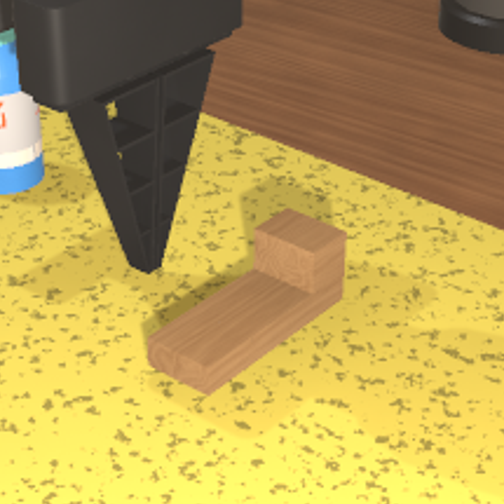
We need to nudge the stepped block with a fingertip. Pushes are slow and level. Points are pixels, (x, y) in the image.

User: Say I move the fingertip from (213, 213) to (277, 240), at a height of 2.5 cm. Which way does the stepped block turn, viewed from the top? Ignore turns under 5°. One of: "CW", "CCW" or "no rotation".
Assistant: CW
